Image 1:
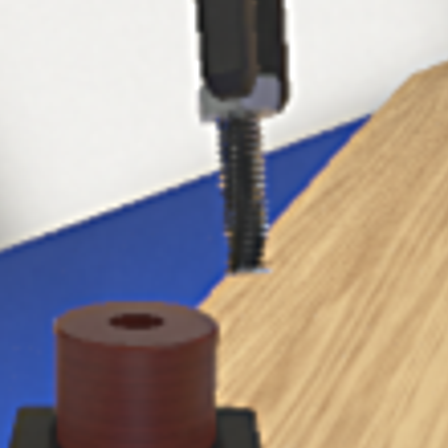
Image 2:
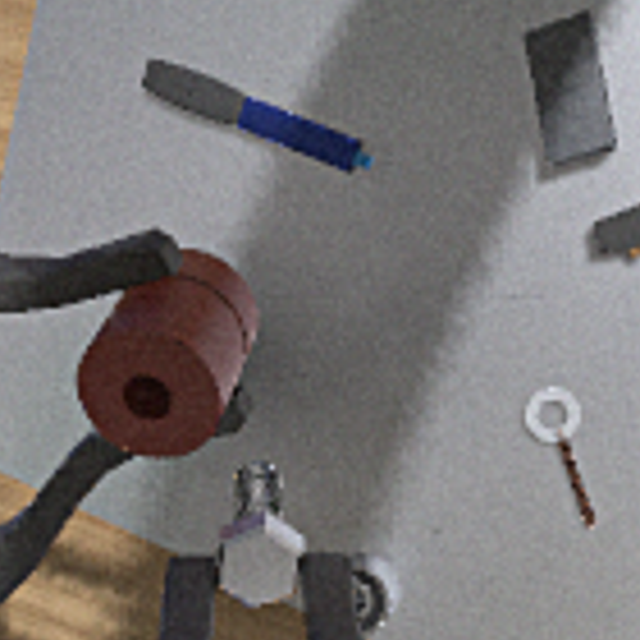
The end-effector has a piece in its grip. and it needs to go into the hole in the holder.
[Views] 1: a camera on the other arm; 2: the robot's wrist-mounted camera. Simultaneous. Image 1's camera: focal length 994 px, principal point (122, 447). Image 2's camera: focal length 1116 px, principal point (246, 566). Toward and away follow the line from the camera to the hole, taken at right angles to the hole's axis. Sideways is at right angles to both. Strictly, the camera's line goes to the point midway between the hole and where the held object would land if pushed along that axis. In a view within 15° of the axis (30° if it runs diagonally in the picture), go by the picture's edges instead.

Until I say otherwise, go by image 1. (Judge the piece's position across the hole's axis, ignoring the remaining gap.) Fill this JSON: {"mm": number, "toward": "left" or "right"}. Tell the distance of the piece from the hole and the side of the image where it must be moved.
{"mm": 13, "toward": "left"}
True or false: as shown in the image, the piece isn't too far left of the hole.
True
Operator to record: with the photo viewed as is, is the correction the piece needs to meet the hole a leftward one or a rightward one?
Leftward
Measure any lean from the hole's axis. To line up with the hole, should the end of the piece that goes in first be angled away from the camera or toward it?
away
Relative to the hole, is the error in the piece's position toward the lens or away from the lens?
Away from the lens
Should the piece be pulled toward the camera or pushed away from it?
pulled
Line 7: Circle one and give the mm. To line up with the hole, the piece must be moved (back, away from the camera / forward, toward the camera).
Forward, toward the camera, 11 mm
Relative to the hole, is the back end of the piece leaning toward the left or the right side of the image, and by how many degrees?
Toward the left side, 6 degrees
